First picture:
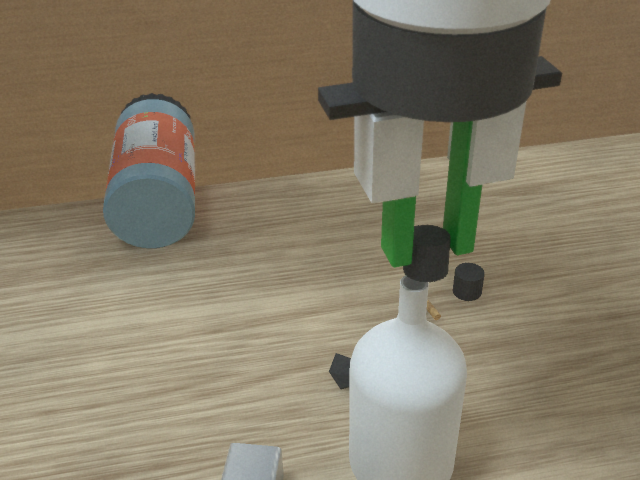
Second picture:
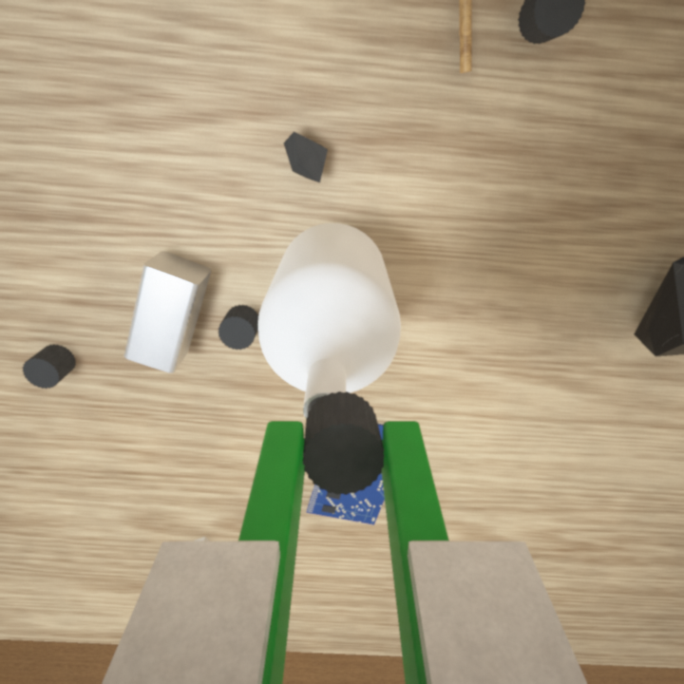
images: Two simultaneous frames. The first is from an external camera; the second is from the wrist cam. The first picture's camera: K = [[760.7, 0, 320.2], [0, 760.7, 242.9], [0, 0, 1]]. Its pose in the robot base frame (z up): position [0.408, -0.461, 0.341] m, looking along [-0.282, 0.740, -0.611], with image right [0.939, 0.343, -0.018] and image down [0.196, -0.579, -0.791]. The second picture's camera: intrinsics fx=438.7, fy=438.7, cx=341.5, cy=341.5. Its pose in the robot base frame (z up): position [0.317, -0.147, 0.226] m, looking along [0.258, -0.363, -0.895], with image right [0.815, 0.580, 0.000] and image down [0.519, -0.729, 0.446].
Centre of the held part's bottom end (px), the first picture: (425,270)
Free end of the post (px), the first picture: (414,282)
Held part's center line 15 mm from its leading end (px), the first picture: (427,240)
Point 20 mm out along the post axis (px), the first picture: (417,246)
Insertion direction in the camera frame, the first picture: [0.02, 0.79, 0.61]
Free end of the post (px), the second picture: (324,411)
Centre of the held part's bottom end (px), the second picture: (341,423)
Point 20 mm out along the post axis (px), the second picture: (322,459)
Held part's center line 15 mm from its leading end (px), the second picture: (343,454)
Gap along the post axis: 5.7 mm
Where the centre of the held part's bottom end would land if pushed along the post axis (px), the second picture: (341,411)
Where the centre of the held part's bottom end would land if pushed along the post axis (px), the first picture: (424,280)

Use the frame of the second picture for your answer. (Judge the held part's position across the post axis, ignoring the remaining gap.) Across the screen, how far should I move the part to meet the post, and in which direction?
4.7 mm to the left

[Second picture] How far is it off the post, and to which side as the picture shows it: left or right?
4.7 mm to the right

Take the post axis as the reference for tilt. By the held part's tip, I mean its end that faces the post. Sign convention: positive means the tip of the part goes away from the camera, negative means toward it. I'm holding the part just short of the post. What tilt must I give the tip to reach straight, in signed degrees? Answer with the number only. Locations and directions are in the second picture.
-8
